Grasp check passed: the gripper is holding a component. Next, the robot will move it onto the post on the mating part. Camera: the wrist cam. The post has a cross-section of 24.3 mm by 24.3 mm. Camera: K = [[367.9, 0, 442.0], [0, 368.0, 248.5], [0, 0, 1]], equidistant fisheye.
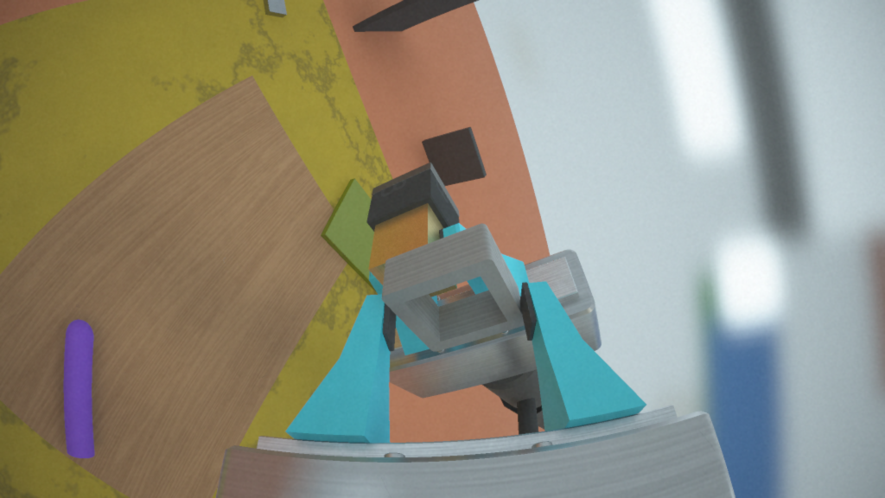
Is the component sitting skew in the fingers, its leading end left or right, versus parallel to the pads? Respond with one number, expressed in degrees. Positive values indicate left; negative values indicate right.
0

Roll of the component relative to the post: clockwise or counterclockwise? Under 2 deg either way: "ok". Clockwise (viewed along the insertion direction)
ok

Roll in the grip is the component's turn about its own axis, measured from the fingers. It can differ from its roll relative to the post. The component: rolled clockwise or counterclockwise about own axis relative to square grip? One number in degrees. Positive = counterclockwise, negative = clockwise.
21

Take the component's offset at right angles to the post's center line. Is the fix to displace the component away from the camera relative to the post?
Yes

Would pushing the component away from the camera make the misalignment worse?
No

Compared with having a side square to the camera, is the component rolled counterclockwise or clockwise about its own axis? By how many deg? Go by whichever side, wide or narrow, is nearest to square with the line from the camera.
Counterclockwise, 21 deg

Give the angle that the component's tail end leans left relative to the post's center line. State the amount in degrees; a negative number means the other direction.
0

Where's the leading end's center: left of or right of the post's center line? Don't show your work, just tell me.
Right

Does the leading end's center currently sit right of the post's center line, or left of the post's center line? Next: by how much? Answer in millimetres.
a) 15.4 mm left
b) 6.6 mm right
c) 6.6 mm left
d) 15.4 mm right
d

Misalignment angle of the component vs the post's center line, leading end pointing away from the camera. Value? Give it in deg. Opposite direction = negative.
0
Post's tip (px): (413, 279)
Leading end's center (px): (455, 276)
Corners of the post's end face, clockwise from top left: (368, 269), (427, 246), (457, 288), (402, 306)
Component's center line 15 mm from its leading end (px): (457, 308)
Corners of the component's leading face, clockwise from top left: (383, 260), (484, 221), (519, 289), (432, 318)
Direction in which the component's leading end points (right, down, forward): [-0.03, -0.68, 0.73]
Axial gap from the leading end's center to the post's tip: 0.1 mm
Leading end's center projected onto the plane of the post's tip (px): (455, 275)
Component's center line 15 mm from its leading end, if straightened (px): (457, 308)
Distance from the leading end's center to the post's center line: 15.5 mm
